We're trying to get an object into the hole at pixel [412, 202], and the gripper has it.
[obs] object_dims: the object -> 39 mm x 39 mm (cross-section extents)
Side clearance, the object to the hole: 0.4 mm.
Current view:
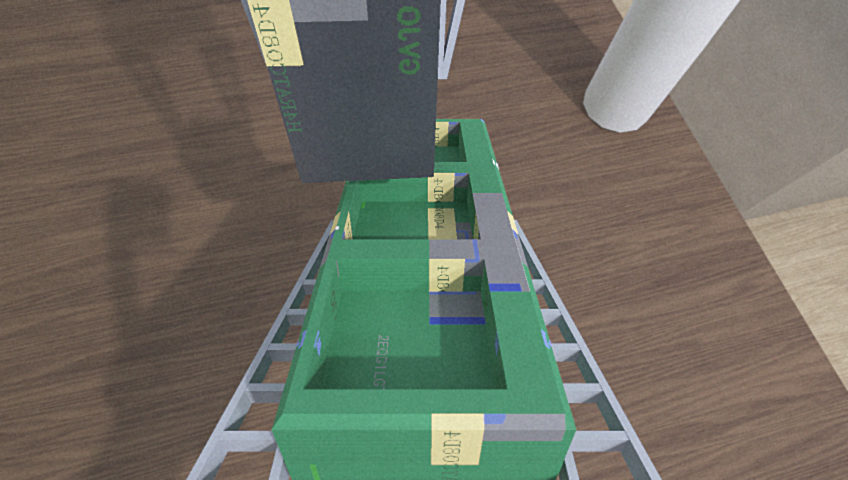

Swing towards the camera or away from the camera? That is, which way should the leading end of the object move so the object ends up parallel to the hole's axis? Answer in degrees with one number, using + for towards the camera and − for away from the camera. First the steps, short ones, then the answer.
If it were straight, the object would be seen about 66° from end-on
It's seen about 52° from end-on
Its rear end leans 66 - 52 = 14° towards the camera, so its leading end points away from the camera
So: 14
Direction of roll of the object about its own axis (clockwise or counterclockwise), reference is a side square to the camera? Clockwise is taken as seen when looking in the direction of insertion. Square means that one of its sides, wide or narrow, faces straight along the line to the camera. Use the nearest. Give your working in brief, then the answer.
Across its leading end, its midline runs from (310, 142) to (426, 137)
Square to the camera, that would run from (310, 145) to (425, 134)
So it's rolled about 4° clockwise
So: Clockwise
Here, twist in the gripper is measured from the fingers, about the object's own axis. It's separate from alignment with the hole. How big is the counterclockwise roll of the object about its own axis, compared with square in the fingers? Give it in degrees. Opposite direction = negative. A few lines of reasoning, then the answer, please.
Across its leading end, its midline runs from (310, 142) to (426, 137)
Square in the fingers, that would run from (310, 141) to (426, 137)
So it's rolled about 0°
So: 0
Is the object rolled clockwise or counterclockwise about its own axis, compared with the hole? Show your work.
Across its leading end, its midline runs from (310, 142) to (426, 137)
Matched to the hole, that would run from (310, 139) to (426, 140)
So it's rolled about 4° counterclockwise
So: Counterclockwise
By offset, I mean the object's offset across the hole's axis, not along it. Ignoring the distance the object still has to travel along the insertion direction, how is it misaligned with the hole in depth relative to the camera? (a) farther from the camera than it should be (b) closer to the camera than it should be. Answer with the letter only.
a
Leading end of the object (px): (368, 139)
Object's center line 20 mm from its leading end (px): (362, 84)
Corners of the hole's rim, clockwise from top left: (358, 173), (469, 173), (480, 239), (341, 239)
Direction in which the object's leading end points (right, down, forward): [-0.01, 0.62, 0.78]
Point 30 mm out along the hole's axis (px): (411, 111)
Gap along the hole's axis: 15.6 mm
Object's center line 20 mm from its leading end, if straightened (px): (363, 76)
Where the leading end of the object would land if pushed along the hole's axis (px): (372, 181)
